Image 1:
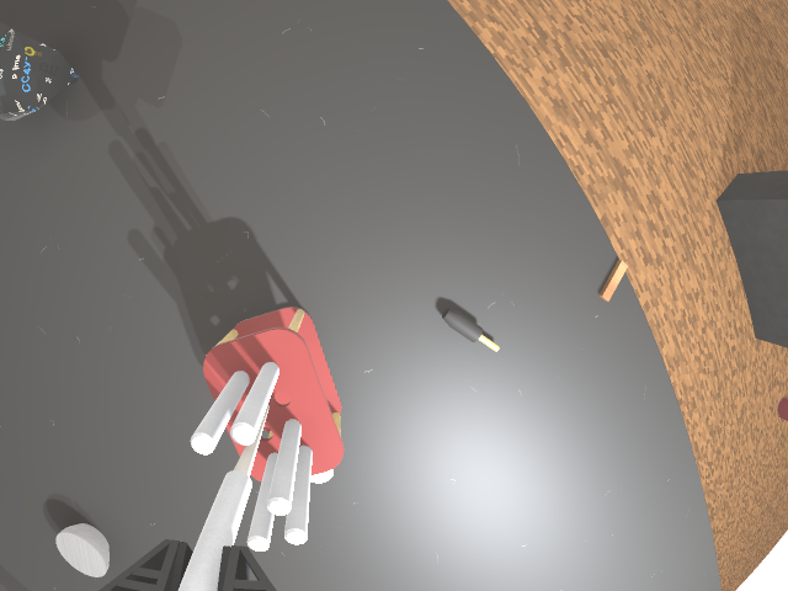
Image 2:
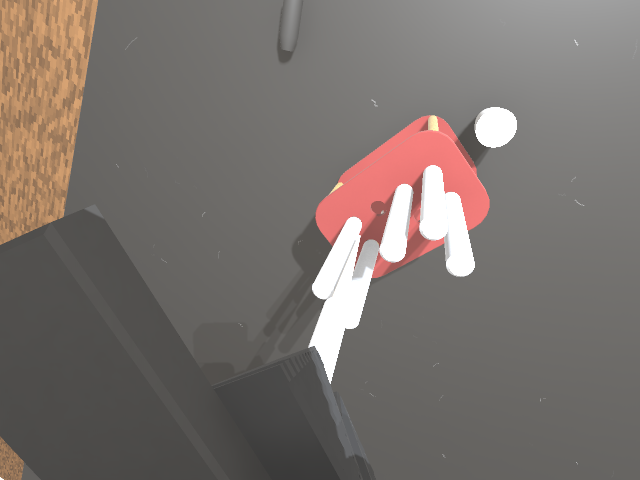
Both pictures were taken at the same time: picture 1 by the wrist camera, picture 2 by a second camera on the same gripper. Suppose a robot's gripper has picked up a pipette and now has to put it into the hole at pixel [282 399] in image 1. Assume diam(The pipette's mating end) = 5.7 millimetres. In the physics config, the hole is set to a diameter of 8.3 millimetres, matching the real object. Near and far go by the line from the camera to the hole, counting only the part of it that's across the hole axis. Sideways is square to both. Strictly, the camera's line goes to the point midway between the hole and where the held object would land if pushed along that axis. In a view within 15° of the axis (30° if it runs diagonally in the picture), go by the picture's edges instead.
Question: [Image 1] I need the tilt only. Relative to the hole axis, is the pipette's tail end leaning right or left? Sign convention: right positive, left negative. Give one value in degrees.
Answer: -1

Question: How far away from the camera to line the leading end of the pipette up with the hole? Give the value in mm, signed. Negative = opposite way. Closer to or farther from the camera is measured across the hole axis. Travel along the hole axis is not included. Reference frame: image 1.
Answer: 5.5

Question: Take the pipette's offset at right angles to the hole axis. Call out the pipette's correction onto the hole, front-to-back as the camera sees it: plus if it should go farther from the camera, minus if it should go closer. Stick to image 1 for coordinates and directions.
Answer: +5.5 mm

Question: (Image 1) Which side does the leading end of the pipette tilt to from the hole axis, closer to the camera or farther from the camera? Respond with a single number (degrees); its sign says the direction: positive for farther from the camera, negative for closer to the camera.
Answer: -2

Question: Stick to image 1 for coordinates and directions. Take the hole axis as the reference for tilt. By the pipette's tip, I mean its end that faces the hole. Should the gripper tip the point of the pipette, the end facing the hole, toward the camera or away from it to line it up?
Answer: Away from it

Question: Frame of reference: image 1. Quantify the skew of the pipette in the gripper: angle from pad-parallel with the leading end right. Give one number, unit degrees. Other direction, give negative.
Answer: 2

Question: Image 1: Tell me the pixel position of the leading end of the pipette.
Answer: [268, 406]

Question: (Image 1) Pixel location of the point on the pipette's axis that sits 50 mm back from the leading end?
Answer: [241, 474]

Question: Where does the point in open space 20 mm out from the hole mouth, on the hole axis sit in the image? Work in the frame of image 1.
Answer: [276, 417]

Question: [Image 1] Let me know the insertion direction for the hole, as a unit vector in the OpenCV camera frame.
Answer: [-0.14, -0.15, 0.98]

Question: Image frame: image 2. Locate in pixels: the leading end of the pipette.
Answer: [359, 236]

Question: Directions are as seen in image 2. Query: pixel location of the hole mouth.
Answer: [378, 208]

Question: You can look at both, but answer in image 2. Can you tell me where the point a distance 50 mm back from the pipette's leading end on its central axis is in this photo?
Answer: [338, 300]

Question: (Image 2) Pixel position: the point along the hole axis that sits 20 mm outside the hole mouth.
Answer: [372, 223]

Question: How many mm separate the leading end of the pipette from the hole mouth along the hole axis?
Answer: 23.9 mm

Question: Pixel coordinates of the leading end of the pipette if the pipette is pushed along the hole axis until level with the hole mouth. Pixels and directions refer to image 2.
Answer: [367, 216]

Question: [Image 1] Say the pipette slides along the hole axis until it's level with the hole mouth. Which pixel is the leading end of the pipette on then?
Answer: [275, 385]

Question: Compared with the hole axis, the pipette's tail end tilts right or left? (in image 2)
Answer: Right

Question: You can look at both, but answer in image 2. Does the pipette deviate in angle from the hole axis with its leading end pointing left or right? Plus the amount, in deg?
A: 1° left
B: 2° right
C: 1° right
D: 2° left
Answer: D
